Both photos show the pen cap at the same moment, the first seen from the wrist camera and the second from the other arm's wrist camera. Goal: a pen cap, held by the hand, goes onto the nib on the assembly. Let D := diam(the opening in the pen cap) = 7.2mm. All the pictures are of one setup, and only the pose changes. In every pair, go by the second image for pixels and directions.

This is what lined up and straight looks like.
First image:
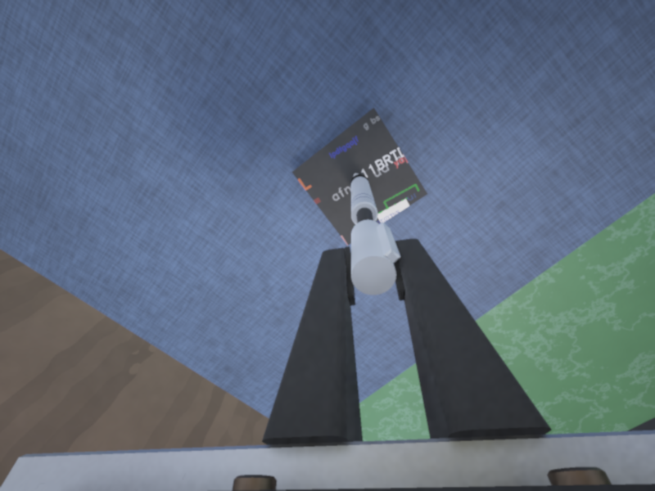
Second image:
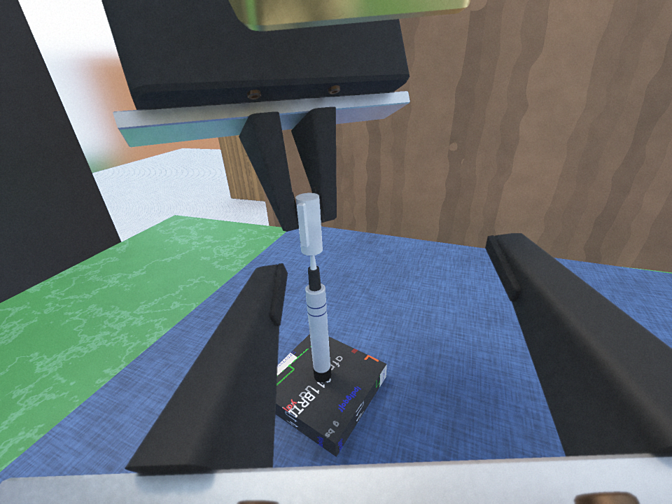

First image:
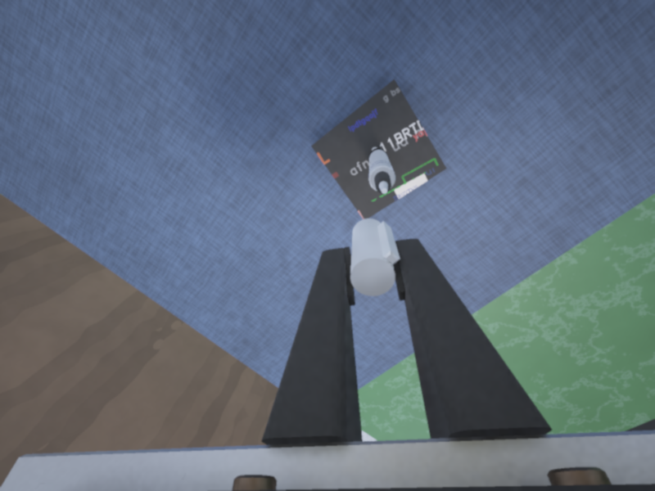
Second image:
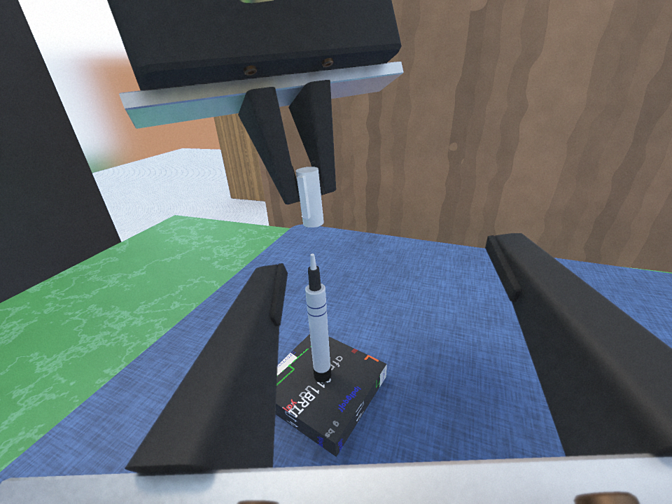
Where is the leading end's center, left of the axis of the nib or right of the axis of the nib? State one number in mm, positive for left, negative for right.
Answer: -2
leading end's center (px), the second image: [313, 223]

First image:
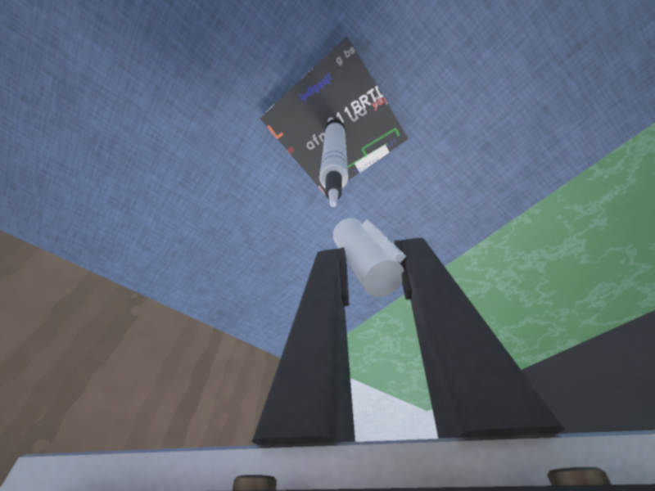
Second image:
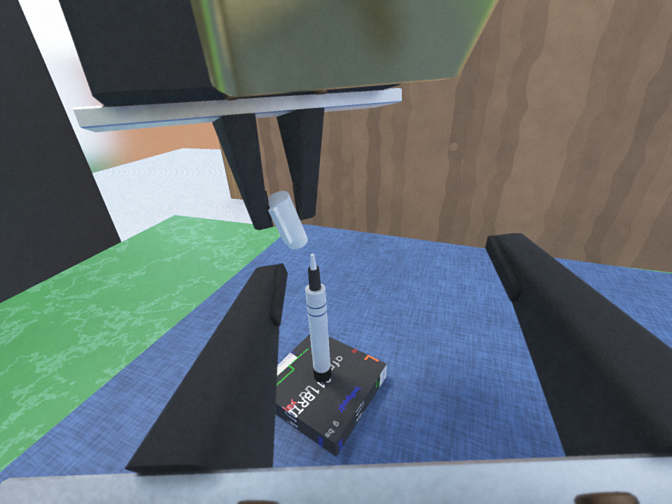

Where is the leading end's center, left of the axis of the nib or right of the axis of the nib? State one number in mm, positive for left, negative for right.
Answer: 7
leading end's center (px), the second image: [298, 242]

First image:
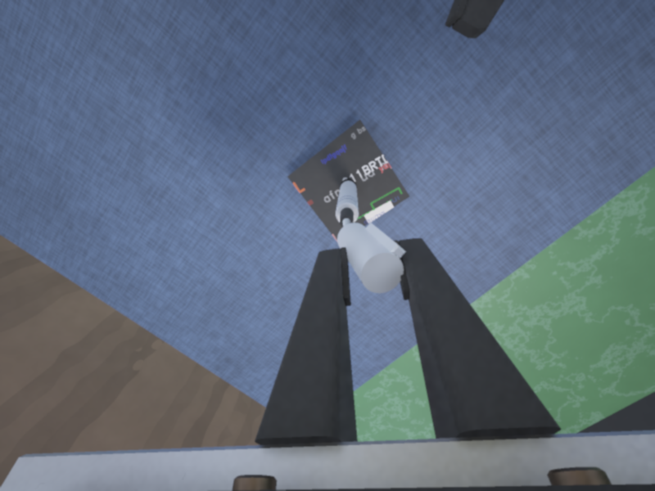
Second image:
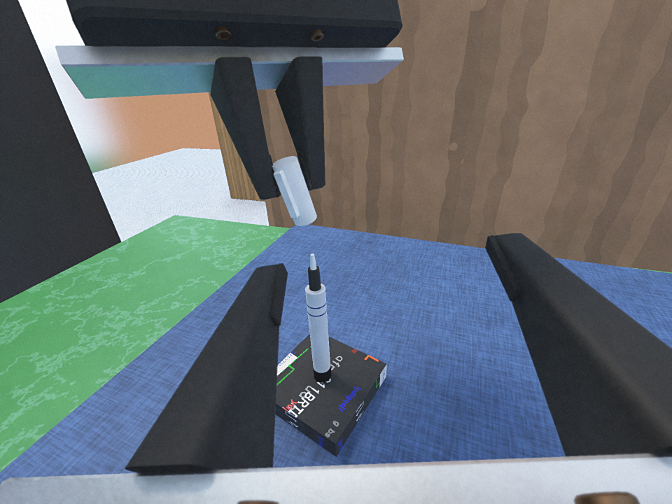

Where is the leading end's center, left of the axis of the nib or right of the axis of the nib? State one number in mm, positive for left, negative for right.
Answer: 2
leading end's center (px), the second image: [305, 219]

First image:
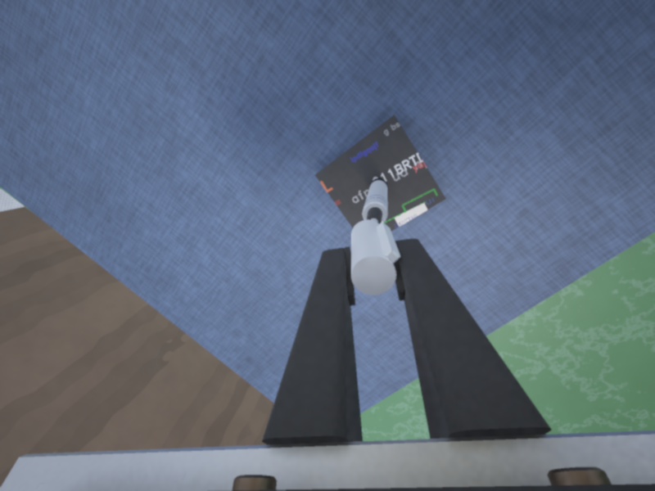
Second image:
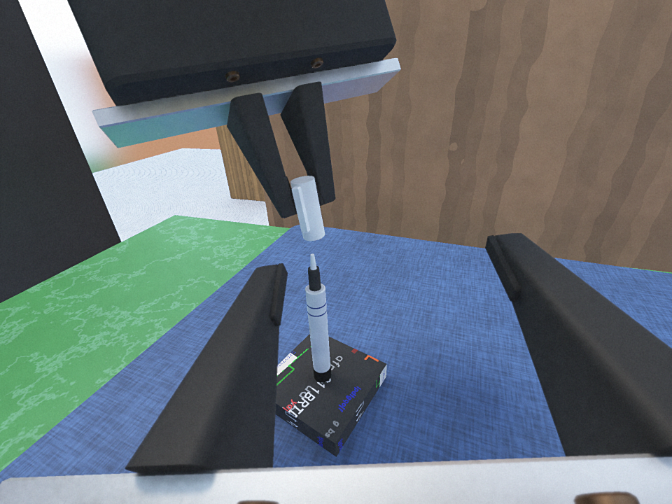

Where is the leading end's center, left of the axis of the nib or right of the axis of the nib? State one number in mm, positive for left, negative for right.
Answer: -2
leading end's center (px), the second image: [314, 236]
